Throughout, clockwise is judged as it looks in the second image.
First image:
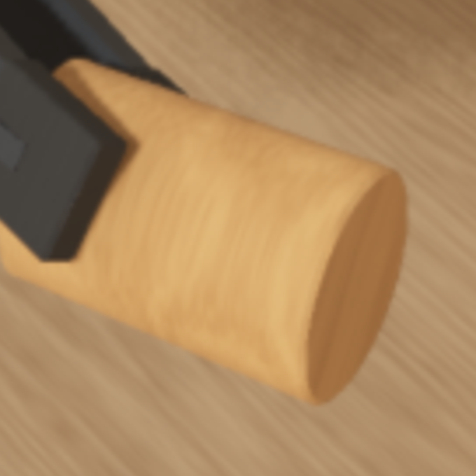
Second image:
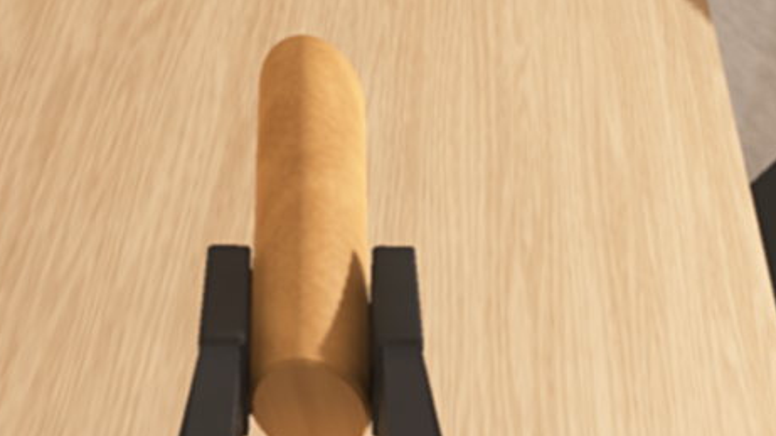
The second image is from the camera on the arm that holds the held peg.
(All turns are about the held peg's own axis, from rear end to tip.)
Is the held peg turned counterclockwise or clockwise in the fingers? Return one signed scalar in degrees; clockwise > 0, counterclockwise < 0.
-8
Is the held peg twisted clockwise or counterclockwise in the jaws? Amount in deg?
Counterclockwise, 8 degrees
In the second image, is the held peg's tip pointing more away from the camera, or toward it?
Away
